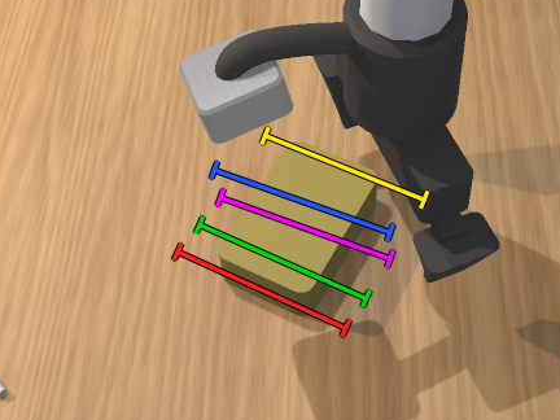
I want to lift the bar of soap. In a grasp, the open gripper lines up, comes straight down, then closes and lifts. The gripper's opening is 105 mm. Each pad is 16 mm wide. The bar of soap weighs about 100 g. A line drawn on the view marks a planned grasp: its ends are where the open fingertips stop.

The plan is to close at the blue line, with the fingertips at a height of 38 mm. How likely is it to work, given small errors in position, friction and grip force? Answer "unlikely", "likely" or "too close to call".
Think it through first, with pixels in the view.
Open fingertips: (214, 170) and (390, 232)
Way in: clear.
Between the pads: nothing. They close 11 mm short of it.
Answer: unlikely
